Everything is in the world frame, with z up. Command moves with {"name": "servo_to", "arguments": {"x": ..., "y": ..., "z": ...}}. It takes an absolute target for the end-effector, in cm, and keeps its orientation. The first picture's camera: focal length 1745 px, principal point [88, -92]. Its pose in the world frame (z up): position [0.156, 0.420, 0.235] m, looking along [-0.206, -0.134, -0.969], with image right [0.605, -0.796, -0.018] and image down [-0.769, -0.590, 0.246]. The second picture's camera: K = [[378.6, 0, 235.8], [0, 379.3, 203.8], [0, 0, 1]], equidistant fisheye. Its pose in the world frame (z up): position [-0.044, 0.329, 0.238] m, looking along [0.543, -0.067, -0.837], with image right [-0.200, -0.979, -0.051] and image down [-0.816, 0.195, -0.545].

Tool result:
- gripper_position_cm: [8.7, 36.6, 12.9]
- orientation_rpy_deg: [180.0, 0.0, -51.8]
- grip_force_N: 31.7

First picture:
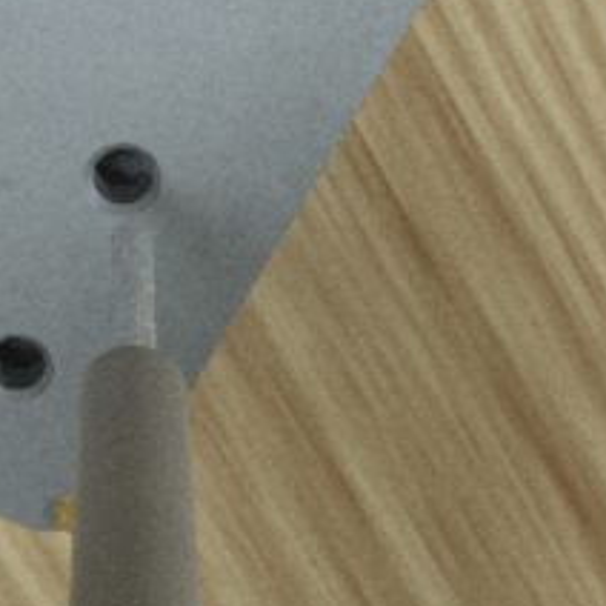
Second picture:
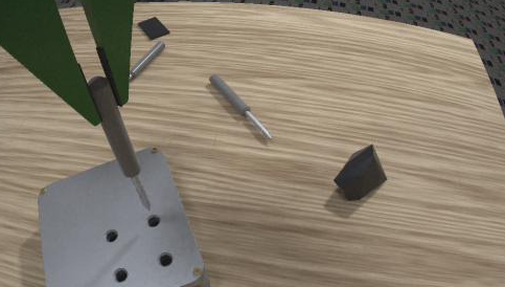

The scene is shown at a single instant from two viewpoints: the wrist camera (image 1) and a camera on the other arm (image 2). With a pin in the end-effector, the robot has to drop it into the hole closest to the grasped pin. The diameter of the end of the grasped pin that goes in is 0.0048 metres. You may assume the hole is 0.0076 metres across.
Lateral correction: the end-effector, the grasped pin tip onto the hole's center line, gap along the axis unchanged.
{"name": "servo_to", "arguments": {"x": 8.6, "y": 36.7, "z": 12.9}}
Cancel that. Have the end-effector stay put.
{"name": "servo_to", "arguments": {"x": 8.7, "y": 36.6, "z": 12.9}}
